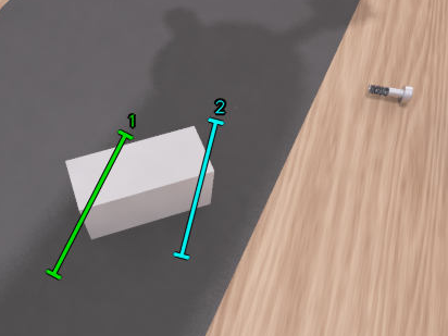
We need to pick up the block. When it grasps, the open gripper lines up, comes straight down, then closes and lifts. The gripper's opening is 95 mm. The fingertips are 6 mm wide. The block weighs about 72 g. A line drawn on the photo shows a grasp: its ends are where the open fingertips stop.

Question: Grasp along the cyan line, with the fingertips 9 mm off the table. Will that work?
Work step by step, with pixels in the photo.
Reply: Open fingertips: (181, 255) and (215, 121)
Way in: clear.
The fingers overlap it by 26 mm from their tips.
They meet a corner or a slope.
That's too steep for friction to hold.
Answer: No.
